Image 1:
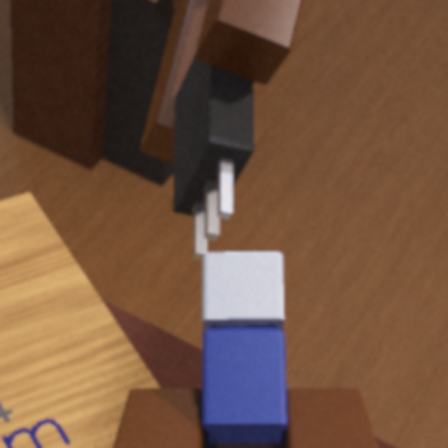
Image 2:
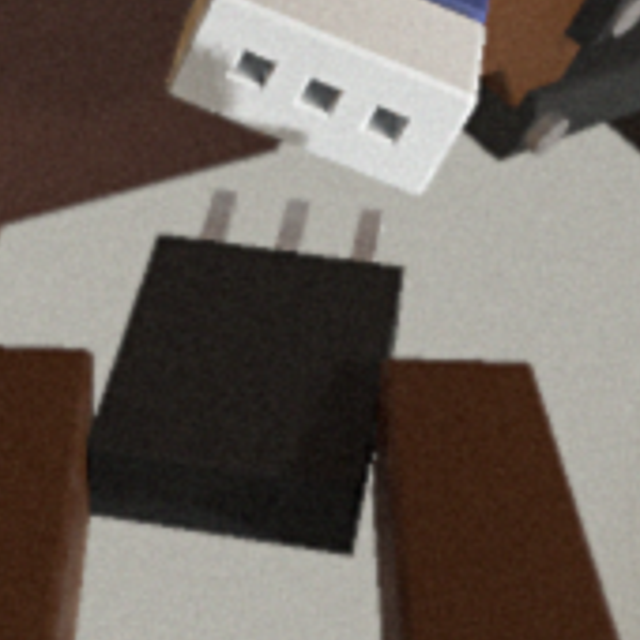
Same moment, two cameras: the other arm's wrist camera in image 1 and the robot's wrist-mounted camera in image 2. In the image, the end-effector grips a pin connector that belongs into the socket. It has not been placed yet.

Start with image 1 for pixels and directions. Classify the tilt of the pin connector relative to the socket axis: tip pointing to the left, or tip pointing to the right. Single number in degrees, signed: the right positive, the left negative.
-0.1

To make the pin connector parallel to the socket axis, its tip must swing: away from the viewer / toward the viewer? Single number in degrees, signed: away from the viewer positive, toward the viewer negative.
2.0

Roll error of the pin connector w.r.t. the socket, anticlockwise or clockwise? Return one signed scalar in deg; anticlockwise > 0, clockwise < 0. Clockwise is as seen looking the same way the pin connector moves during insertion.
20.1

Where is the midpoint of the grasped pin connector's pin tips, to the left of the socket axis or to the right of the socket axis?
left

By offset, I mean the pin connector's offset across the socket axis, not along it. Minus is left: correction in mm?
3.9 mm

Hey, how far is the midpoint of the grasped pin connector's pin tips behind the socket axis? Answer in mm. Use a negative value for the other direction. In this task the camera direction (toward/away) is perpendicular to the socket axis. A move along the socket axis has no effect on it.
-1.2
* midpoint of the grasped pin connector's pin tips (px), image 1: (211, 236)
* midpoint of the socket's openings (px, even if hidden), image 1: (241, 290)
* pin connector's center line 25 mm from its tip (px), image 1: (212, 89)
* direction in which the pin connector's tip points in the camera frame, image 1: [-0.03, 0.90, -0.43]
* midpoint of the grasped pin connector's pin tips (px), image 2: (298, 208)
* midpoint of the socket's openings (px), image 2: (318, 97)
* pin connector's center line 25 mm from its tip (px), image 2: (233, 449)
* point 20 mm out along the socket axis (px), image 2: (280, 275)
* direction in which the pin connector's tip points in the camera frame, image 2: [0.22, -0.64, 0.74]
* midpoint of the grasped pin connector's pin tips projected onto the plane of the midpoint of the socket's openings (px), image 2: (312, 144)
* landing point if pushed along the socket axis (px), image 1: (211, 286)

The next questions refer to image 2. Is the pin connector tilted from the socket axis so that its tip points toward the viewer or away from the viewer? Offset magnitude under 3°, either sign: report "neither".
neither
